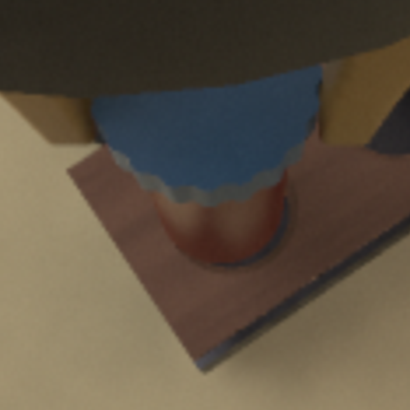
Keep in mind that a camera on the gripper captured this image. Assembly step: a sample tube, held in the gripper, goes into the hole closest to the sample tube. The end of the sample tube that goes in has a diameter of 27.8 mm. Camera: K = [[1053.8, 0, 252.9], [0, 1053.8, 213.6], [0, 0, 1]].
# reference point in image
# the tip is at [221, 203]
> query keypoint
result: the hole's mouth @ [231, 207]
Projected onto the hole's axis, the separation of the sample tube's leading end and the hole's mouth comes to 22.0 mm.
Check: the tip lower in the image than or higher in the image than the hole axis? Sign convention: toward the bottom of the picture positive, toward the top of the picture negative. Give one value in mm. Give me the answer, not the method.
+3.0

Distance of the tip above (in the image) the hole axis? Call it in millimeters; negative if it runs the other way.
-3.0

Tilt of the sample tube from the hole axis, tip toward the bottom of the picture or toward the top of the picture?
Down

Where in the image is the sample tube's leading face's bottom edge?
[220, 258]

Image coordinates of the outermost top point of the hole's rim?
[231, 150]

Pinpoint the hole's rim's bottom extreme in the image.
[230, 266]

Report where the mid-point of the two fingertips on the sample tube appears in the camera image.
[207, 114]

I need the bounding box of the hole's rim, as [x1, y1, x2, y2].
[172, 150, 290, 266]

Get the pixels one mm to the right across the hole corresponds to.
4.1

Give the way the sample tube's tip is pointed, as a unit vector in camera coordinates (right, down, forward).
[0.00, 0.22, 0.98]

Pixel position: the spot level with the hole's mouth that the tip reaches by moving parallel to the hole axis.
[223, 220]

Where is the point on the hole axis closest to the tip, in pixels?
[229, 189]
